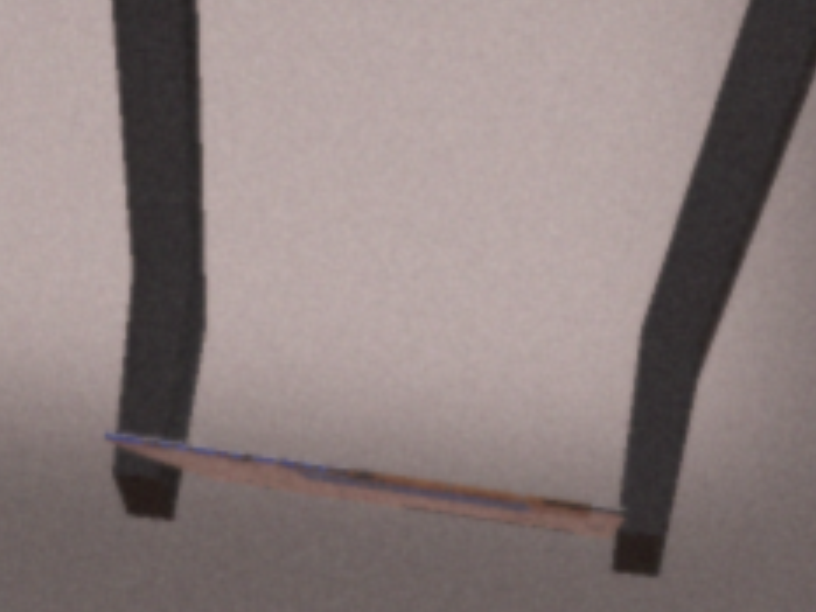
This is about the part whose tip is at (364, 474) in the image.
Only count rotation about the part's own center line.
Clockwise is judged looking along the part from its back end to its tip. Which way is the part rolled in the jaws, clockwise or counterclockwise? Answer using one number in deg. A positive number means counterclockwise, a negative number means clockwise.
2
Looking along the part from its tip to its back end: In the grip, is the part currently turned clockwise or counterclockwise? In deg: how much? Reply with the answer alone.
2 deg clockwise
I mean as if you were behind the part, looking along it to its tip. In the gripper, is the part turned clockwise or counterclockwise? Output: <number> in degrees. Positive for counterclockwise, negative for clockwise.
2
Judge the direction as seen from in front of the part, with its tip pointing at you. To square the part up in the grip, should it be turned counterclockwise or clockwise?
counterclockwise
